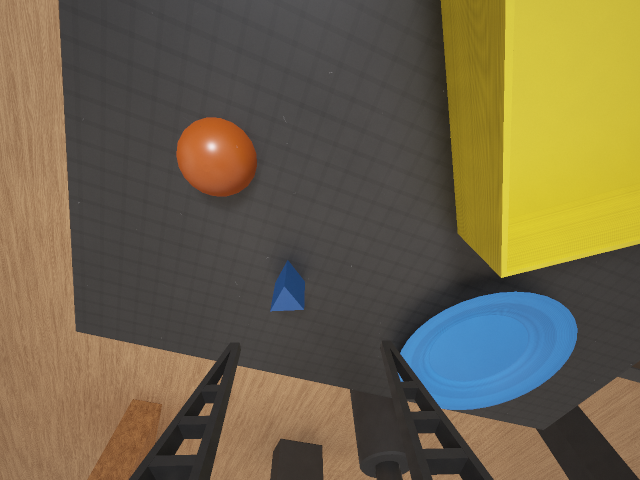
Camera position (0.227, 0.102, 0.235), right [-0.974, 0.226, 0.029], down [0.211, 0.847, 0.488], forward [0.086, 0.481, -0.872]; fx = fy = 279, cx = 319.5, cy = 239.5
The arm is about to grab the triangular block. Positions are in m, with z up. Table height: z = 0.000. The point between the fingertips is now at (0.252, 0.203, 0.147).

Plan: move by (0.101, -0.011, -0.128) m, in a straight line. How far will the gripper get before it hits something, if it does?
All the way

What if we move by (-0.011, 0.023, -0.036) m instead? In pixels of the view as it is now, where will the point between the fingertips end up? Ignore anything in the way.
(337, 319)

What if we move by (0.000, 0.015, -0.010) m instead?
(318, 348)

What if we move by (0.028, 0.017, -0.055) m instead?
(276, 303)

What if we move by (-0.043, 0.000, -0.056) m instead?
(378, 258)

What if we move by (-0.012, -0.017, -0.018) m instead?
(325, 287)

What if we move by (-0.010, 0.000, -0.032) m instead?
(327, 294)

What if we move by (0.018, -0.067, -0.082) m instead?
(255, 164)
